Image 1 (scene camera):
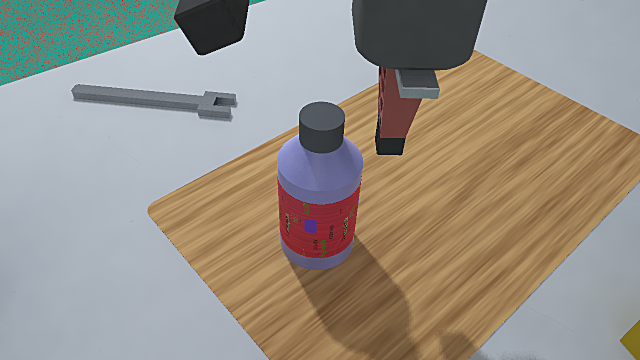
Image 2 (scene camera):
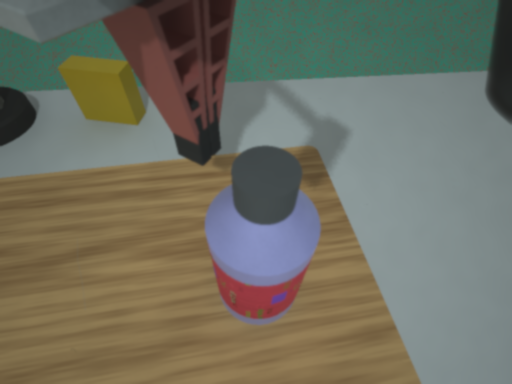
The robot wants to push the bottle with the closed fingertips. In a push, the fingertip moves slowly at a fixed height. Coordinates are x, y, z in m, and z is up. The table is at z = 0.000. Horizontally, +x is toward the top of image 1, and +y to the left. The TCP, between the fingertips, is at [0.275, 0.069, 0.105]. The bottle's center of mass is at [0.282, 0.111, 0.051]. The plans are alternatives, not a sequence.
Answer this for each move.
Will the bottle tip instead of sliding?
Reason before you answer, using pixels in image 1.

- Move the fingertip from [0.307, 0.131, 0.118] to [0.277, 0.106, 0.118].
Center of mass: [318, 195]
Path: [289, 95] to [330, 126]
The push is 0.118 m up, and the edge of the base is 0.028 m past the center of mass.
Tipping takes table friction over about 0.2, and most tables have more.
Answer: Yes

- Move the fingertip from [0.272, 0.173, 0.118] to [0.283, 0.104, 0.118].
Center of mass: [318, 195]
Path: [216, 129] to [333, 119]
The push is 0.118 m up, and the edge of the base is 0.028 m past the center of mass.
Tipping takes table friction over about 0.2, and most tables have more.
Answer: Yes
